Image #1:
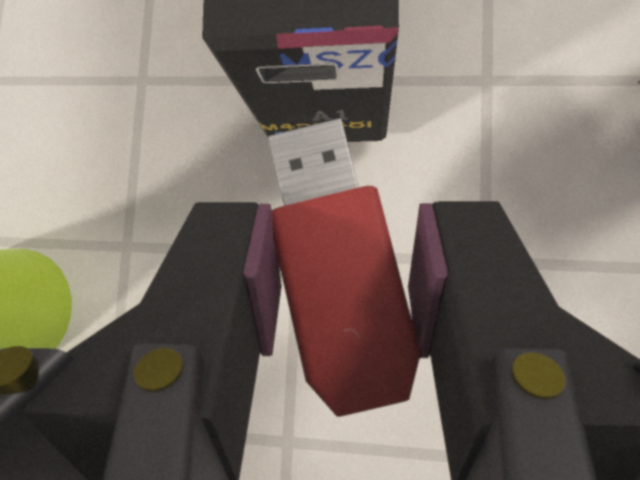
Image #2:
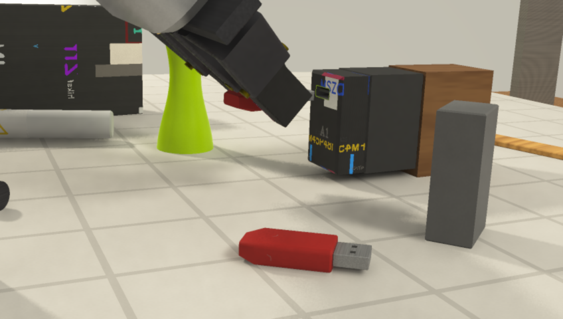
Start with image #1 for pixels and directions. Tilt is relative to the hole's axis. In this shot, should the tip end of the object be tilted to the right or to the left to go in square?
It should be tilted to the right.

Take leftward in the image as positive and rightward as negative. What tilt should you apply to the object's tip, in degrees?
-14°

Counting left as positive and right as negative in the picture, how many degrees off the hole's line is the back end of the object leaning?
-14°

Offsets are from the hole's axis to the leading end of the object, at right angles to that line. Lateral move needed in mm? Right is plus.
-1.2 mm

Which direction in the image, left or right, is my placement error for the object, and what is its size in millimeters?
Right, 1.2 mm

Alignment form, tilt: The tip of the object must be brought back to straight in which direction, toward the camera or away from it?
The tip must be brought back 2° toward the camera.

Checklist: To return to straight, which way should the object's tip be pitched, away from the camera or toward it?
The tip should be pitched 2° toward the camera.

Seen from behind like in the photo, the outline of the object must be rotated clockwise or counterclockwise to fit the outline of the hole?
counterclockwise

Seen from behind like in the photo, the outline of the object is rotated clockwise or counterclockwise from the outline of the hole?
clockwise

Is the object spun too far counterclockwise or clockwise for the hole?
Clockwise
